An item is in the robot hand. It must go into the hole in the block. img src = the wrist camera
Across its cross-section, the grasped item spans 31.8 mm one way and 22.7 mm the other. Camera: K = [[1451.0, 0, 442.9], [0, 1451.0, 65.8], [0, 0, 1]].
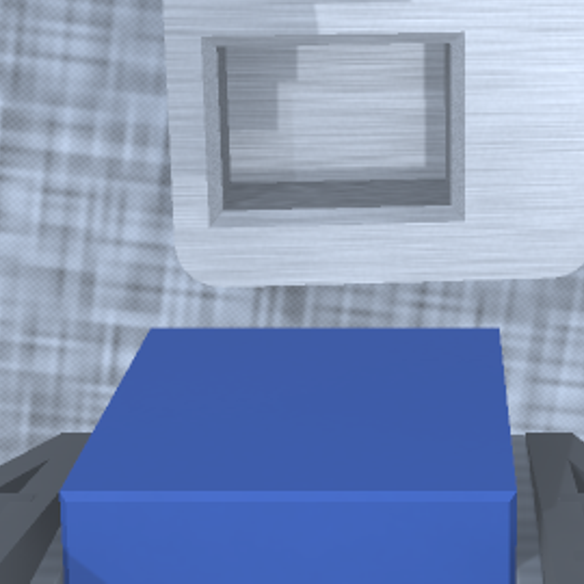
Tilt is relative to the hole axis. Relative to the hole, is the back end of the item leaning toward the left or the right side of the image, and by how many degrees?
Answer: Toward the left side, 3.6 degrees
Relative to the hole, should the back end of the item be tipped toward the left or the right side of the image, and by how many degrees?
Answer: Toward the right side, 3.6 degrees
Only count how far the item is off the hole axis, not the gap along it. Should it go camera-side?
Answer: Yes.
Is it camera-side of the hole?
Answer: No.
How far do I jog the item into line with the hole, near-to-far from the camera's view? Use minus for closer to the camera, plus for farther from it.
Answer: -7.6 mm
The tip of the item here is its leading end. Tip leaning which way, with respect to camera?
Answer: Away from the camera.
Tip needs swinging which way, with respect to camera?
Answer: Toward the camera.
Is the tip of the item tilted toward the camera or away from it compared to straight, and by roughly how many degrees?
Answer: Away from the camera, 2.0°
